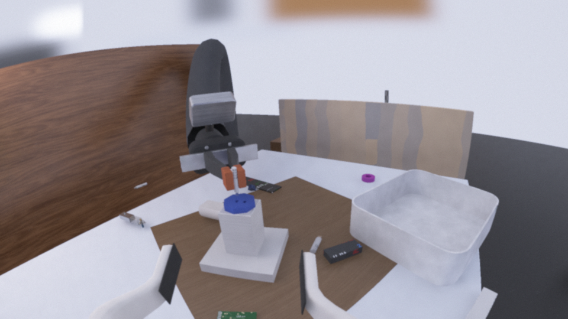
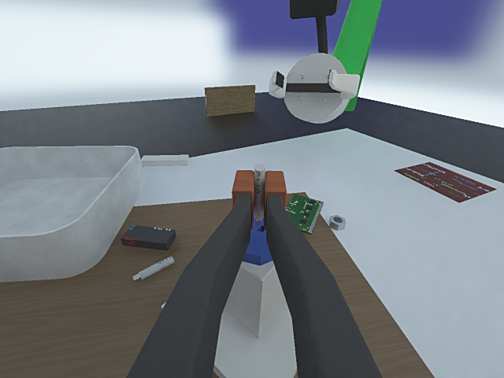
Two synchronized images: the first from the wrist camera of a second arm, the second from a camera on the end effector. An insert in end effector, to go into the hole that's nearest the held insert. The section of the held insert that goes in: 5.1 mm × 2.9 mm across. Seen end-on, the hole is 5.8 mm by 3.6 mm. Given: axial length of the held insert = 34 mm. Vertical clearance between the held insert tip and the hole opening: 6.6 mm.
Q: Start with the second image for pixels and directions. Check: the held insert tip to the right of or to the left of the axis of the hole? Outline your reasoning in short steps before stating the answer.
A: Leading end at [258, 223], hole at [261, 229]
Gap along the axis ≈ 6.6 mm
Pushed straight in, it lands at [258, 231]
Its miss has a component of 3.4 px to the left
Scale that way ≈ 1.75 px/mm
Offset = 3.4 / 1.75 = 1.9 mm
Answer: Left
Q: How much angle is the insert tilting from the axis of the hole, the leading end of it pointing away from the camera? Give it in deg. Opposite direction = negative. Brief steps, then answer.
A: If it were straight, the insert would be seen about 49° from end-on
It's seen about 50° from end-on
Its rear end leans 50 - 49 = 1° further from the camera, so its leading end points nearer to the camera
Answer: -1
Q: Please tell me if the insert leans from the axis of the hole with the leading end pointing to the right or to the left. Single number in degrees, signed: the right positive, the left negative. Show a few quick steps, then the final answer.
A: Leading end at [258, 223]
30 mm back along its center line: [259, 174]
If it were straight, that would be at [261, 175]
The difference has a component of 1.5 px to the left
At about 2.08 px/mm, that's 1.5 / 2.08 = 0.7 mm
Its rear end leans asin(0.7 / 30) = 1° that way, so its leading end points to the right
Answer: 1
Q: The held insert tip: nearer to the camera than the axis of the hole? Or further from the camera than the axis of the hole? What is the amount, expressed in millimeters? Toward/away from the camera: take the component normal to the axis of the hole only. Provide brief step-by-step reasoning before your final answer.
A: The second image: leading end at [258, 223], hole at [261, 229]
The first image: leading end at [236, 194], hole at [236, 201]
Let g be the gap along the axis, d the offset away from the second image's camera, and s the offset to the right in the second image
s ≈ -2.0 mm
In the second image it looks 3.1 mm out along the axis: 0.74 g + 0.67 d + 0.01 s = 3.1
In the first image it looks 7.2 mm out along the axis: 0.89 g - 0.45 d - 0.08 s = 7.2
Solving: g = 6.6 mm, d = -2.6 mm
Answer: Nearer, 2.6 mm
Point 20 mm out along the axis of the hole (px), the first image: [234, 185]
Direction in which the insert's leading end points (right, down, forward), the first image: [0.03, 0.94, 0.33]
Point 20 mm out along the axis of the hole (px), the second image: [263, 200]
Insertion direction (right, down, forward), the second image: [-0.02, 0.84, 0.54]
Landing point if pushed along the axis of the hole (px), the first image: [237, 200]
